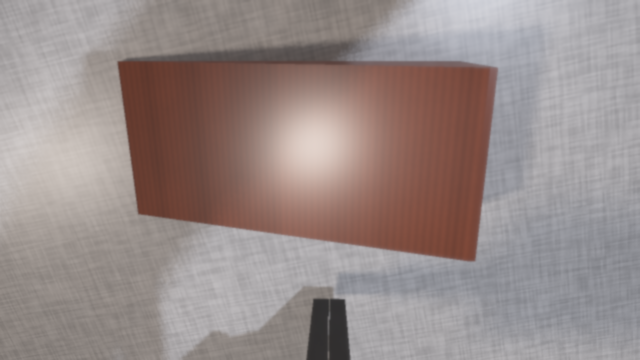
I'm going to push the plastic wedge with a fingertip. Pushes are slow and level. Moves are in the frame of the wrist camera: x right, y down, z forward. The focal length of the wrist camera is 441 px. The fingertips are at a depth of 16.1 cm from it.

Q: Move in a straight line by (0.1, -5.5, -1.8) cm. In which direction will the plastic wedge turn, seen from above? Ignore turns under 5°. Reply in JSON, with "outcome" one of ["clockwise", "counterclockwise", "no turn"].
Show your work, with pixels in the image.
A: The push goes from (329, 307) to (334, 155).
In the image, it goes mostly up.
The center of mass is at (335, 149).
The push's line passes through the center of mass.
Pushing up, through the center of mass, slides it with almost no turn.
Answer: {"outcome": "no turn"}
